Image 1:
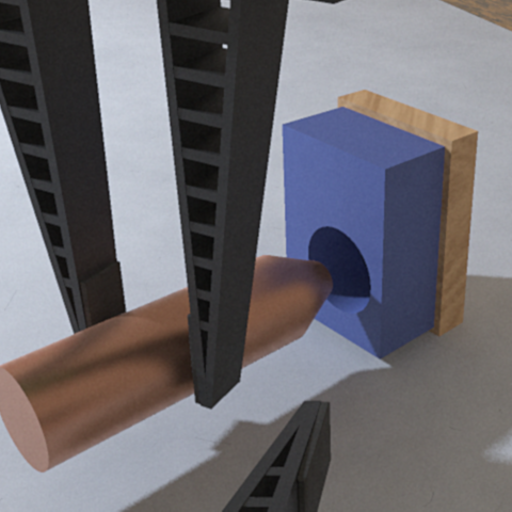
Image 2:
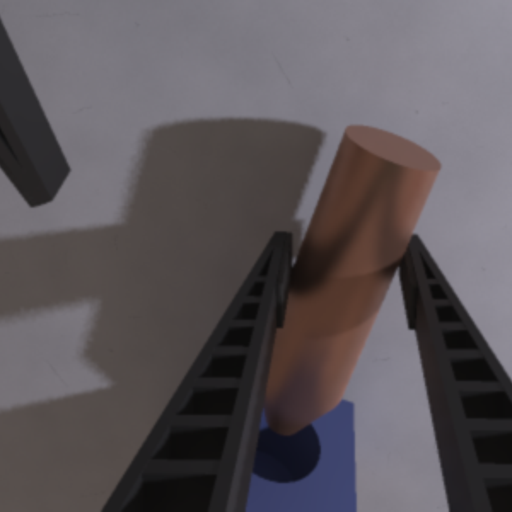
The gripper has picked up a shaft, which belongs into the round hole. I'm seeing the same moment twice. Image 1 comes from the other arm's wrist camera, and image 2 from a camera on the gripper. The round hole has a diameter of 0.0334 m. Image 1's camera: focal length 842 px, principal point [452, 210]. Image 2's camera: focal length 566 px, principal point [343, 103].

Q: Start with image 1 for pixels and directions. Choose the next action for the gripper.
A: It's lined up and straight, so push it straight in.
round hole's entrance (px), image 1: [338, 270]
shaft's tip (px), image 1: [320, 278]
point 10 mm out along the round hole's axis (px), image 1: [317, 280]
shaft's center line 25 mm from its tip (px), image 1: [263, 305]
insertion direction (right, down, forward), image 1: [0.65, -0.30, 0.69]
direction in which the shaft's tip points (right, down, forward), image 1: [0.65, -0.30, 0.69]
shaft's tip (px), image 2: [282, 419]
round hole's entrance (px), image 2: [275, 438]
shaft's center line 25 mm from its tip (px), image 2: [306, 360]
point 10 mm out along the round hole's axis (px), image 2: [284, 415]
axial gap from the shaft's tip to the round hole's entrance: 8.6 mm
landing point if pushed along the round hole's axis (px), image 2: [274, 439]
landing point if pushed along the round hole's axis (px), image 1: [338, 269]
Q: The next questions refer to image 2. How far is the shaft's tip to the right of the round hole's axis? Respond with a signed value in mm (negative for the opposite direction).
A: -0.1
